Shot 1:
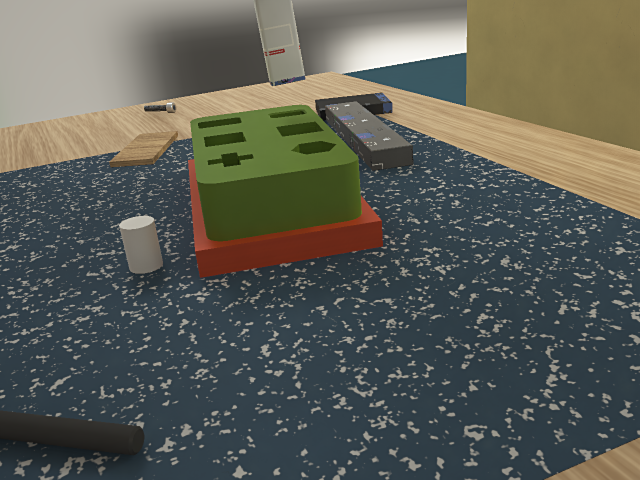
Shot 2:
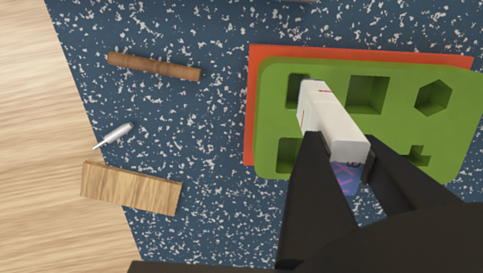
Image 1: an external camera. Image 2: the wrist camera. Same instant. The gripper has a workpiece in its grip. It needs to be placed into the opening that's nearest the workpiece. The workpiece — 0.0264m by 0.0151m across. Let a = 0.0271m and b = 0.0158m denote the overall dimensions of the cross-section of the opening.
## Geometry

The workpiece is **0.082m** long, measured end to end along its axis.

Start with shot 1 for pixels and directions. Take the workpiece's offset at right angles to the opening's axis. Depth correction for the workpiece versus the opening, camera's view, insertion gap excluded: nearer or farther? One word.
farther

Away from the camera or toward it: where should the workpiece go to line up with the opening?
Away from it

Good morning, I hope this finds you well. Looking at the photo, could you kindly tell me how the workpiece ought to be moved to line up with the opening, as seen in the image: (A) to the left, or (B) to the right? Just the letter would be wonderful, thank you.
A

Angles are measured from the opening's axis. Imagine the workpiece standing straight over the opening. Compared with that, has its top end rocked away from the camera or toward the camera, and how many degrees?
Away from the camera, 2.4 degrees.

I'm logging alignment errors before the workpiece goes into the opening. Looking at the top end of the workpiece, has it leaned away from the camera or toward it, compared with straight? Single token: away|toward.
away

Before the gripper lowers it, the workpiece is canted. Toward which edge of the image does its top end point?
Left

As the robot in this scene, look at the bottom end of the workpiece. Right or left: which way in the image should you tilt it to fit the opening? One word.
left
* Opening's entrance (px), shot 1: (287, 113)
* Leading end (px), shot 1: (287, 82)
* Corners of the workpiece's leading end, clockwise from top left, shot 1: (269, 84), (302, 77), (306, 79), (272, 86)
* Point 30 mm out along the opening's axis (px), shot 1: (283, 74)
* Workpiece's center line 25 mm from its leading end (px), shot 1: (281, 48)
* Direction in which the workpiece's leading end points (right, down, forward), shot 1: [0.17, 0.91, 0.37]
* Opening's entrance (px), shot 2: (298, 92)
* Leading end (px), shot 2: (309, 98)
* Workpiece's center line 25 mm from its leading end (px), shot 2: (317, 113)
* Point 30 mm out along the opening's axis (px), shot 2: (307, 104)
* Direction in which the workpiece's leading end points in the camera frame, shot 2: [0.03, -0.46, 0.89]
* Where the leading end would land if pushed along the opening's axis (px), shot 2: (301, 89)
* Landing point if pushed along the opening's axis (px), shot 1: (291, 113)

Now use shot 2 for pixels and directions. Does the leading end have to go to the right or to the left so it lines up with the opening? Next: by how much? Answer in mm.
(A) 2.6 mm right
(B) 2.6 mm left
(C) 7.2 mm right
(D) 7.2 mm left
B

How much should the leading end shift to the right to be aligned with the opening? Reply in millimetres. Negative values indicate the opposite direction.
-2.6
